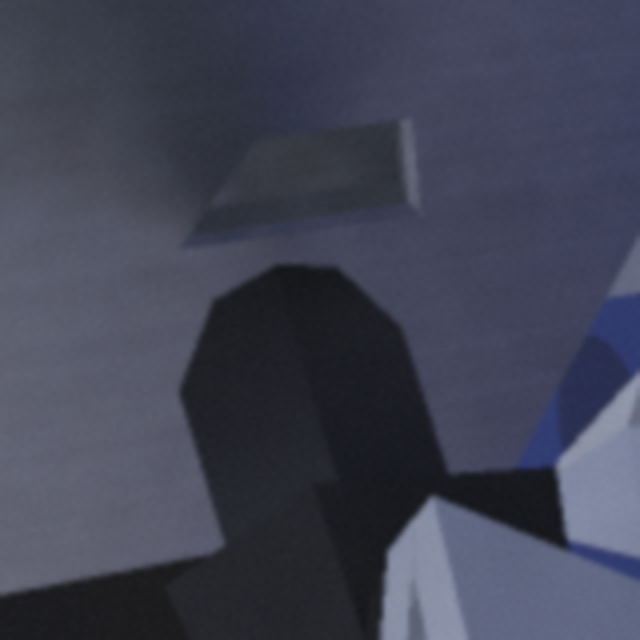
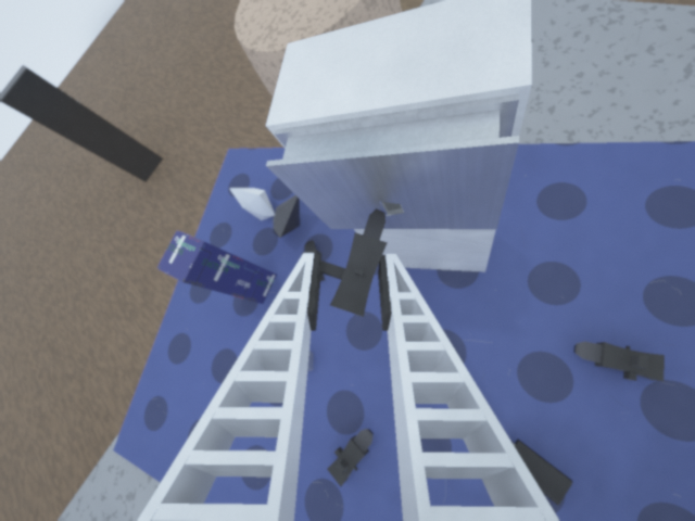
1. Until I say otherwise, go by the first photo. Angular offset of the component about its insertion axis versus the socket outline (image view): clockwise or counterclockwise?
clockwise
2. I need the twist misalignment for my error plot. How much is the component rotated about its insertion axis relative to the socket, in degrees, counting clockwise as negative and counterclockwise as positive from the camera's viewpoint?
-20.0°
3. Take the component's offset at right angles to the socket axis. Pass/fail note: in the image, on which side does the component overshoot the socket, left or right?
Left
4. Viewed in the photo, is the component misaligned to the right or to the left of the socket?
Left
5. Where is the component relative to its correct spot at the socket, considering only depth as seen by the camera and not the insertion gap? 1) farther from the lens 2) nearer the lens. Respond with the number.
1
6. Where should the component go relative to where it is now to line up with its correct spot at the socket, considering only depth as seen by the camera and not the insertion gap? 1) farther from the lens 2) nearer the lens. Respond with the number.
2
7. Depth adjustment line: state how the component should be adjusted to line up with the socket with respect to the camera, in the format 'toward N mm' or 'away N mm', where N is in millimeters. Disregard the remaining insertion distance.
toward 3 mm
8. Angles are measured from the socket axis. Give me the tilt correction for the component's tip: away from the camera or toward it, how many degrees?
Away from the camera, 10.3°
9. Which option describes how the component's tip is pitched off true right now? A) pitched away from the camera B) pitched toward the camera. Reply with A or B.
B
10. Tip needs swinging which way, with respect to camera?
Away from the camera.
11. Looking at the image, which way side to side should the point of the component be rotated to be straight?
Left
